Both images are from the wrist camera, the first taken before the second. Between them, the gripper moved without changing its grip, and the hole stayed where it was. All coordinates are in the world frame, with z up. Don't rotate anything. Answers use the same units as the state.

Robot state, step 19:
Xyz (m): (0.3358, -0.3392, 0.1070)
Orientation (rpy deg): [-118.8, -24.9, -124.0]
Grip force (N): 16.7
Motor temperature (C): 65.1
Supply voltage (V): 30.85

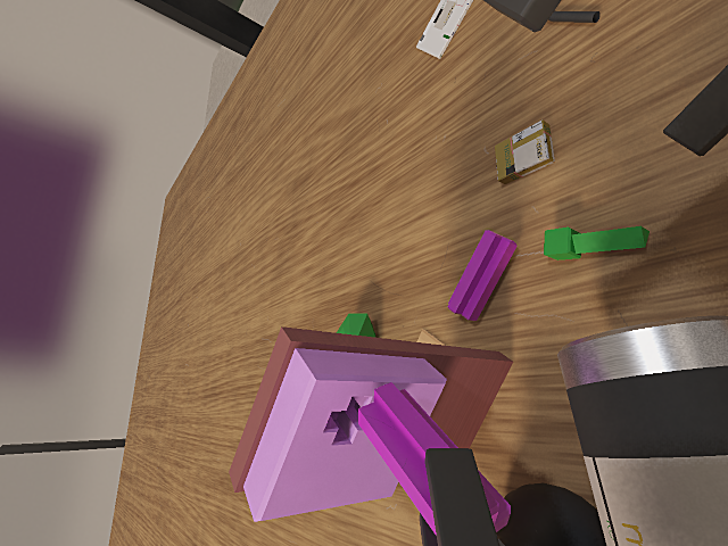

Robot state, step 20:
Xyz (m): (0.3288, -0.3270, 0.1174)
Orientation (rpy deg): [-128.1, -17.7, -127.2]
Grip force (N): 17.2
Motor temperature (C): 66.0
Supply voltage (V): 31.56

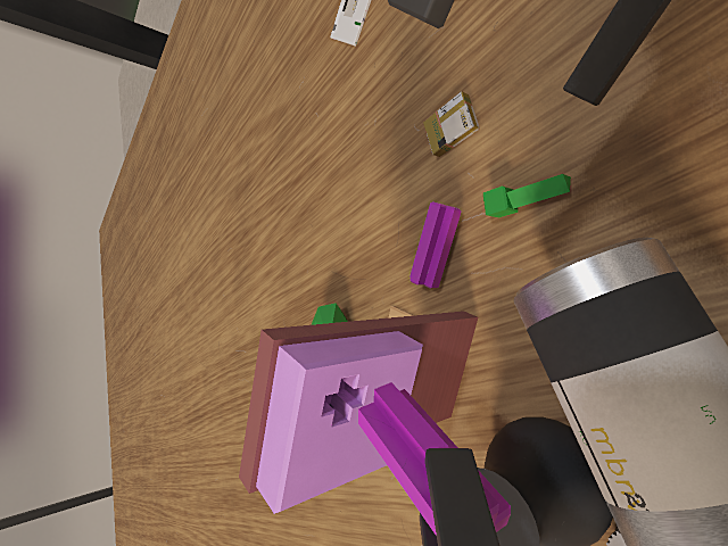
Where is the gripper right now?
(0.3288, -0.3270, 0.1174)
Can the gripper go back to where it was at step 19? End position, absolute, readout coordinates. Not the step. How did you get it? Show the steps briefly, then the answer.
Now at (0.3288, -0.3270, 0.1174)
Move by (0.0070, -0.0122, -0.0104)
x: 0.3288 + 0.0070 = 0.3358
y: -0.3270 - 0.0122 = -0.3392
z: 0.1174 - 0.0104 = 0.1070
Answer: (0.3358, -0.3392, 0.1070)
